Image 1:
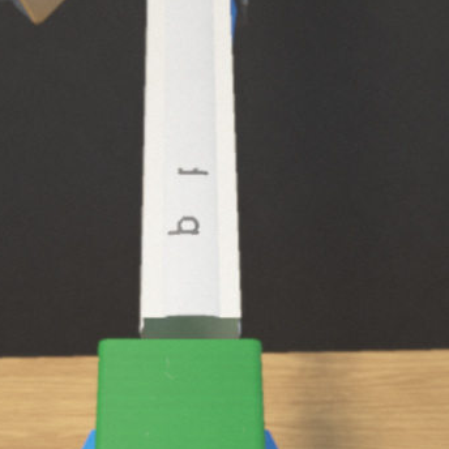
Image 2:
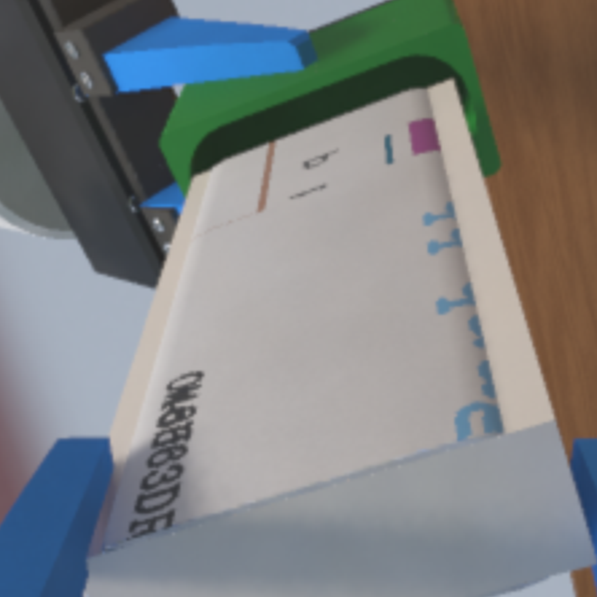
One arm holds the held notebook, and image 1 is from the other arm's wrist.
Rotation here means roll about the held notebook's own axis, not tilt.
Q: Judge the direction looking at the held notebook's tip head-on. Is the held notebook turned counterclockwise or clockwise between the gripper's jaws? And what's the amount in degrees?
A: clockwise, 21°
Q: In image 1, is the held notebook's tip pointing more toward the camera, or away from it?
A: toward
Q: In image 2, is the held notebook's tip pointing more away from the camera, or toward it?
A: away
